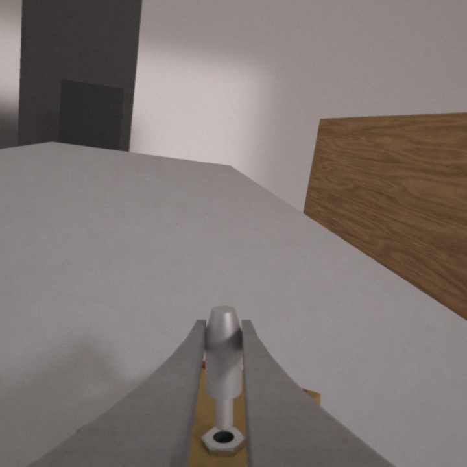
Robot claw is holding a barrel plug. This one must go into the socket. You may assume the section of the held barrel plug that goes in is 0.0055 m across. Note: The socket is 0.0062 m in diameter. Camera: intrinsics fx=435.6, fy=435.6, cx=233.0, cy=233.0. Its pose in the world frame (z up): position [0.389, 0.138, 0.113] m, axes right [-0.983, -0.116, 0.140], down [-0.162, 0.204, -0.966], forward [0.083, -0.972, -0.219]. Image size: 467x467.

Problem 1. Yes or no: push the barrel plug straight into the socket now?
Yes. It's lined up and straight, so push it straight in.
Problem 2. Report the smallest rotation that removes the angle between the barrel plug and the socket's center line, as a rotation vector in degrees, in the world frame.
[0, 0, 0]
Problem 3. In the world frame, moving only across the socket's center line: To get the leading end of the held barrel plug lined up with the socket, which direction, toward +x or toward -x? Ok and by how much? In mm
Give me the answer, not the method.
0.0 mm
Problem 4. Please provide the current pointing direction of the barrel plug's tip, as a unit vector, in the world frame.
[-0.15, 0.08, -0.99]
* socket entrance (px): (223, 437)
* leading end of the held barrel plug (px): (223, 426)
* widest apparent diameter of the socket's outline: 22 px
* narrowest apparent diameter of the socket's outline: 13 px
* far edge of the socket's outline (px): (223, 430)
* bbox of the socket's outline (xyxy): [212, 430, 234, 443]
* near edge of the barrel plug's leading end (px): (223, 430)
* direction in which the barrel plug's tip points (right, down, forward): [0.00, 0.99, 0.13]
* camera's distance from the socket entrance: 13.9 cm
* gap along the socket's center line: 3.2 mm
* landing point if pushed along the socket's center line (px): (223, 437)
